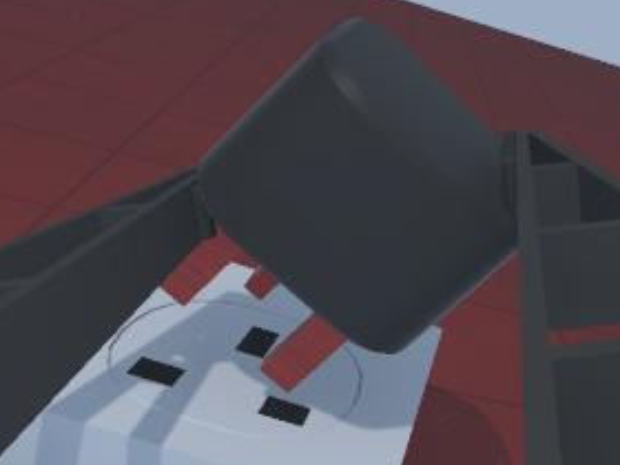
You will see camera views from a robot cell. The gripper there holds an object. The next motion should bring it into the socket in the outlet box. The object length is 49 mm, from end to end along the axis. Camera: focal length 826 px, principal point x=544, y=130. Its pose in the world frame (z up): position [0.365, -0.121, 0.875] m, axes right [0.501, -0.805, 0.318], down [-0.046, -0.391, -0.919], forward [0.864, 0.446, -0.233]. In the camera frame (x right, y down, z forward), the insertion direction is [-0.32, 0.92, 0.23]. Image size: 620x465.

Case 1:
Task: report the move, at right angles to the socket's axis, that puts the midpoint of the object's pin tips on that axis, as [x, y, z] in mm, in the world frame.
[1.1, -2.2, 0.0]
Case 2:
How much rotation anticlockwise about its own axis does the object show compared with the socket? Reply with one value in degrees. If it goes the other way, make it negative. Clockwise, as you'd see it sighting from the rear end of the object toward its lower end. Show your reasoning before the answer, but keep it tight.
Across its lower end, its midline runs from x=180, y=250 to x=304, y=355
Matched to the socket, that would run from x=182, y=248 to x=303, y=358
So it's rolled about 4° anticlockwise
Answer: 4
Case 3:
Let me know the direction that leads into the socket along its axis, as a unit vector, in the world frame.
[0.00, 0.00, -1.00]
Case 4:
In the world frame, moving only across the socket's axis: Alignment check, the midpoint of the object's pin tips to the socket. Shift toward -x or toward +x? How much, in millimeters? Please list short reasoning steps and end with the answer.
Move to the right ≈ 2.3 mm, along [0.69, -0.72, 0.00]
Move further from the camera ≈ -0.7 mm, along [0.72, 0.69, 0.00]
x: 2.3 × 0.69 + -0.7 × 0.72 = 1.1 mm
Answer: +x, 1.1 mm
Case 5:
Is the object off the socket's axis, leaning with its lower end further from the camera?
yes
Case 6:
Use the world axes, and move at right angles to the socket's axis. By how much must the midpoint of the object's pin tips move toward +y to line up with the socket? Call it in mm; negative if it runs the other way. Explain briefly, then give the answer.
Move to the right ≈ 2.3 mm, along [0.69, -0.72, 0.00]
Move further from the camera ≈ -0.7 mm, along [0.72, 0.69, 0.00]
y: 2.3 × -0.72 + -0.7 × 0.69 = -2.1 mm
Answer: -2.1
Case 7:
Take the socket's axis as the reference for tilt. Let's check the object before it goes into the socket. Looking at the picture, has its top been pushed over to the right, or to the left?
Right
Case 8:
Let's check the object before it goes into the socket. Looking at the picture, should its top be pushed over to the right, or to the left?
Left
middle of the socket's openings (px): x=242, y=362
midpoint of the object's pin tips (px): x=243, y=304
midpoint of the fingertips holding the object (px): x=375, y=167
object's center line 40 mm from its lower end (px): x=403, y=155
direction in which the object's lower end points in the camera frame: [-0.73, 0.66, 0.19]
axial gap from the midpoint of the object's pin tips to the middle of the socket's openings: 10.8 mm
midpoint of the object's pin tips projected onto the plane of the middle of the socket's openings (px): x=229, y=357
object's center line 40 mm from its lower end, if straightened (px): x=301, y=91
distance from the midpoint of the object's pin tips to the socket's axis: 2.5 mm
